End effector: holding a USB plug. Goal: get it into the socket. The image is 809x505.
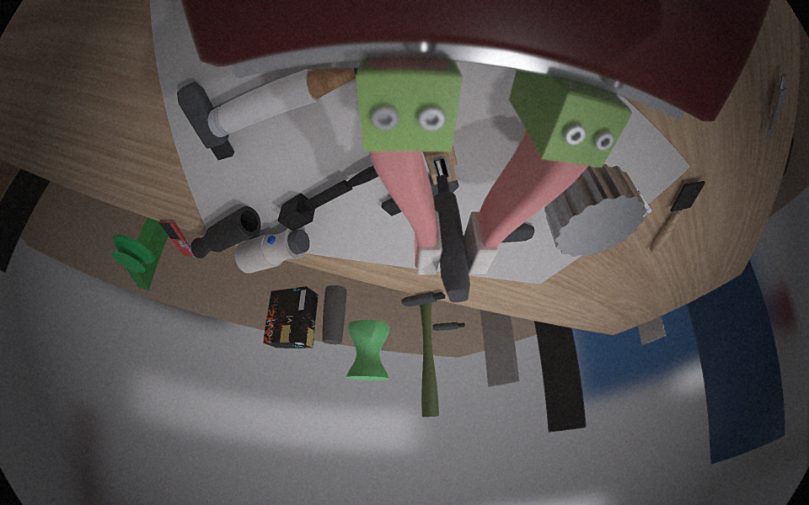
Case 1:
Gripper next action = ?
It's lined up and straight, so slide it straight in.
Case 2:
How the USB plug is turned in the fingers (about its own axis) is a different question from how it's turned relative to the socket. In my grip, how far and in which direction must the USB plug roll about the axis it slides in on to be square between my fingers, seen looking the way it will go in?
18.1° clockwise
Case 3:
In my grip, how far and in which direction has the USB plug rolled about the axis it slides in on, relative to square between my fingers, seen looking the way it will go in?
18.1° counterclockwise
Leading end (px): (443, 184)
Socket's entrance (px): (441, 168)
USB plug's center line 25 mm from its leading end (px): (450, 229)
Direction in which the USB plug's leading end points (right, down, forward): [-0.02, -0.86, 0.51]
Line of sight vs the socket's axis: 43.0 degrees
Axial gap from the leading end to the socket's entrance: 10.2 mm
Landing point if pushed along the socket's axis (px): (441, 168)
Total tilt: 0.1 degrees
